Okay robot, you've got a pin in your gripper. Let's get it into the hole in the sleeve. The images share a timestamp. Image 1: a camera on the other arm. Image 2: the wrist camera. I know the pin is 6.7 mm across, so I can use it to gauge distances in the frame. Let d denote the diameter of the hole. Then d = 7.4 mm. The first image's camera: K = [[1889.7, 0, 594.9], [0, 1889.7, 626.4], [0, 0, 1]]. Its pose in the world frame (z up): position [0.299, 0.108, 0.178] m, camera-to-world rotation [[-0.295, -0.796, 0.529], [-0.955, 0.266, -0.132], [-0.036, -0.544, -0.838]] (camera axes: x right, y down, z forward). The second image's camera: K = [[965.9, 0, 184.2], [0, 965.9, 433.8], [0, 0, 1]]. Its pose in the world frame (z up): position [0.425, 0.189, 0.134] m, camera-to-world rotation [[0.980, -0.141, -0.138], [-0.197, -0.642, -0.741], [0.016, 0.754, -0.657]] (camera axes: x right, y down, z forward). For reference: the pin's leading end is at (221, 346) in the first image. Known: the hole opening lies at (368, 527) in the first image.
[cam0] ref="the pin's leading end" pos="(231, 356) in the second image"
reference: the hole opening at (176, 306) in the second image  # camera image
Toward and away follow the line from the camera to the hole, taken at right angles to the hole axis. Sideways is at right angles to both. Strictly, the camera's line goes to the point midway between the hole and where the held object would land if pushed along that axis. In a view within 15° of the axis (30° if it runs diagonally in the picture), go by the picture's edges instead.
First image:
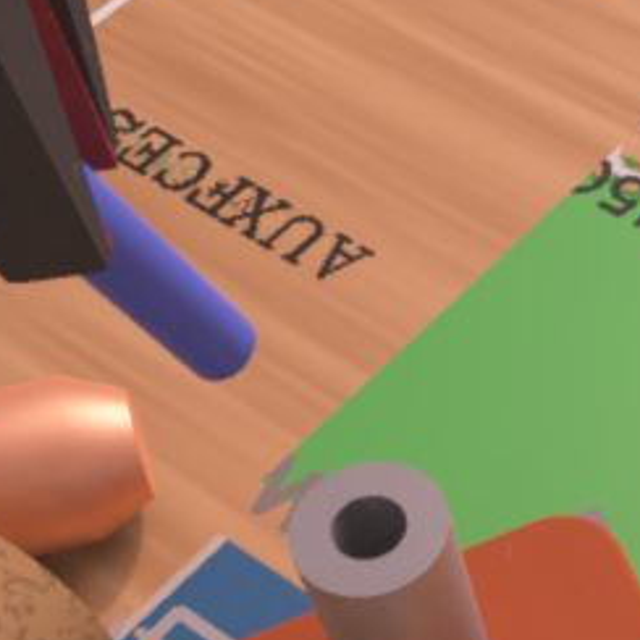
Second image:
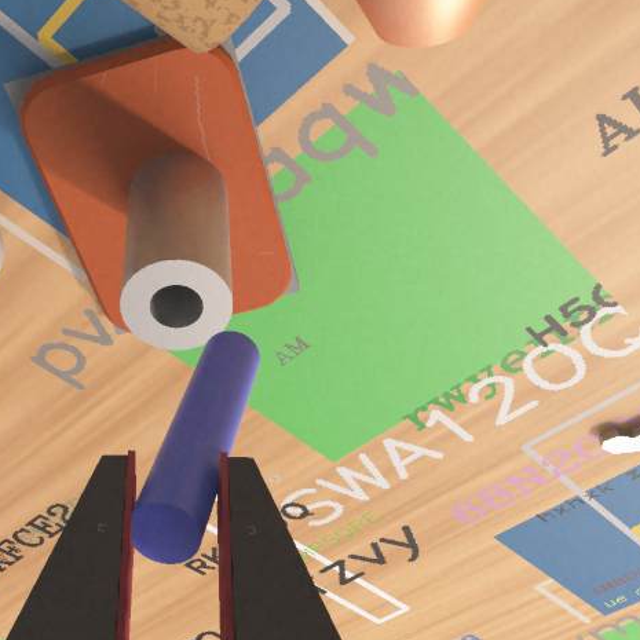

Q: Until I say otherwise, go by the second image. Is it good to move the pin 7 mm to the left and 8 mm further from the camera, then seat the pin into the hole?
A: Not yet. Tilt the pin's rear end 12° to the right and 13° further from the camera, pivoting on its tip. Then make that move, and guide it straight in.
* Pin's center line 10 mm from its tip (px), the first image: (164, 295)
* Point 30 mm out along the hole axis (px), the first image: (293, 320)
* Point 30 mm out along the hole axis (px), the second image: (173, 465)
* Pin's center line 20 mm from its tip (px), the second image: (196, 448)
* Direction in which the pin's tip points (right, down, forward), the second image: [0.21, -0.52, 0.83]
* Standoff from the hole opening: 21 mm
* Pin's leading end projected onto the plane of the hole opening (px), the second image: (227, 254)
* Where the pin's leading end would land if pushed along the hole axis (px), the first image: (278, 483)
